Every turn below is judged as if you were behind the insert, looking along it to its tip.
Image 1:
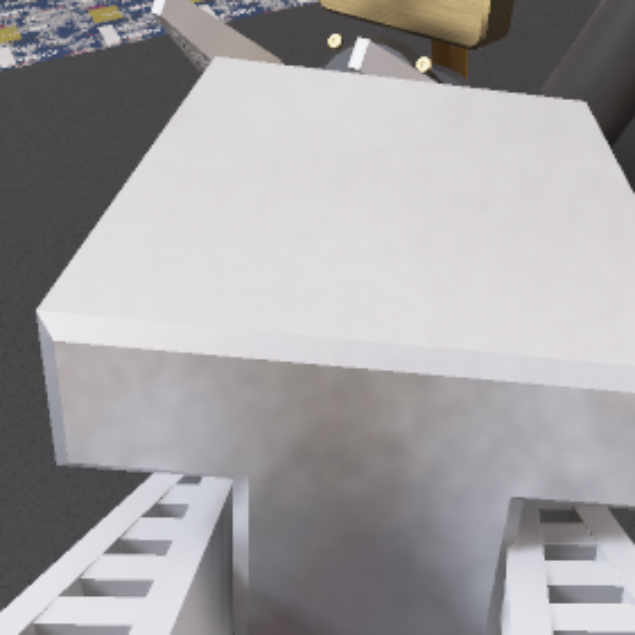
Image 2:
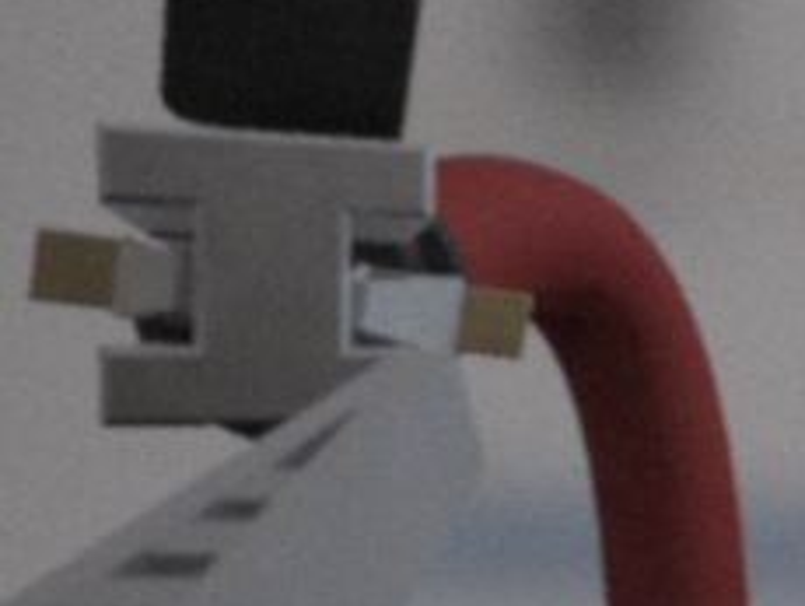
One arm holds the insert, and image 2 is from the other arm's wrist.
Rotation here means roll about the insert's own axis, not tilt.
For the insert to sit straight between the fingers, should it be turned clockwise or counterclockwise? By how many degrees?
Counterclockwise, 7 deg
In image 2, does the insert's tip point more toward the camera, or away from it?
Toward
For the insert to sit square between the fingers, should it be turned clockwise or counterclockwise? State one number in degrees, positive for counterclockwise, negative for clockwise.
7
